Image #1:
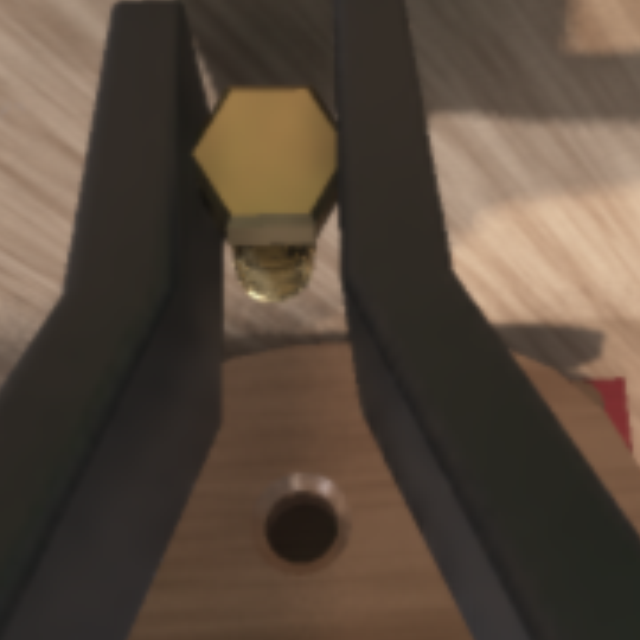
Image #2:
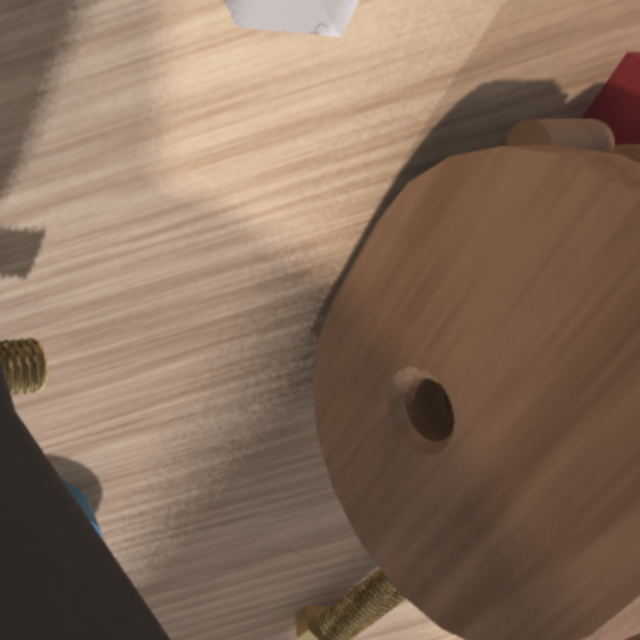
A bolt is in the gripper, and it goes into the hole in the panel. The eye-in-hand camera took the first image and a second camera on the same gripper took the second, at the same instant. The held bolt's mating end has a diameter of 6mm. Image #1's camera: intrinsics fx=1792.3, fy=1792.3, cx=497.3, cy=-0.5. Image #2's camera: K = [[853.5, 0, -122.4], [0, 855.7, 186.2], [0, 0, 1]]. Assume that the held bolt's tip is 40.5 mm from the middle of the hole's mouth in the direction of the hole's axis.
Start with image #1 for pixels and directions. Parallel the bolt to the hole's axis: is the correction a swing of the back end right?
No
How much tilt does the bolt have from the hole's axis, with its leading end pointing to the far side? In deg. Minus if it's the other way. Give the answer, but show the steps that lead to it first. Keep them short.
If it were straight, the bolt would be seen about 22° from end-on
It's seen about 17° from end-on
Its back end leans 22 - 17 = 5° to the near side, so its leading end points to the far side
Answer: 5
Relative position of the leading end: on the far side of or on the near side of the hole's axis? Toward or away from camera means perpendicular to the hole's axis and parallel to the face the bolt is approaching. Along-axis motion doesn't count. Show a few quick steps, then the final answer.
Image #1: leading end at (274, 264), hole at (301, 523)
Image #2: leading end at (37, 364), hole at (419, 410)
Let g be the gap along the axis, d the offset away from image #1's camera, and s the offset to the right in image #1
s ≈ 1.2 mm
In image #1 it looks 18.4 mm out along the axis: 0.24 g + 0.97 d - 0.01 s = 18.4
In image #2 it looks 34.4 mm out along the axis: 0.77 g + 0.44 d - 0.47 s = 34.4
Solving: g = 40.3 mm, d = 9.0 mm
Answer: Far side
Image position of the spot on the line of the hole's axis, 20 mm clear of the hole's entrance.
(290, 462)
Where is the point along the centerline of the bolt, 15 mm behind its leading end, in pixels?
(271, 196)
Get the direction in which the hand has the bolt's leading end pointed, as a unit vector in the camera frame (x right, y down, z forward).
[-0.10, 0.43, 0.90]
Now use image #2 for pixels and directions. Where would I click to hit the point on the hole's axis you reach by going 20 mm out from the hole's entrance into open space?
(249, 421)
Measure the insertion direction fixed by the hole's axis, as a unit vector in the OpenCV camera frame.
[0.99, -0.02, 0.16]
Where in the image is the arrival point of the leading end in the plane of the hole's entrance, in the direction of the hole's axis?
(370, 347)
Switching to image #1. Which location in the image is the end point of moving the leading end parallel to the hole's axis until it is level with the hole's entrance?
(299, 425)
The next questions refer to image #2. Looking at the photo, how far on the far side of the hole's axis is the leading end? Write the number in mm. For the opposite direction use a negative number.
5.5
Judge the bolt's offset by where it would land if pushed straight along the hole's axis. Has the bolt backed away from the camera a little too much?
Yes
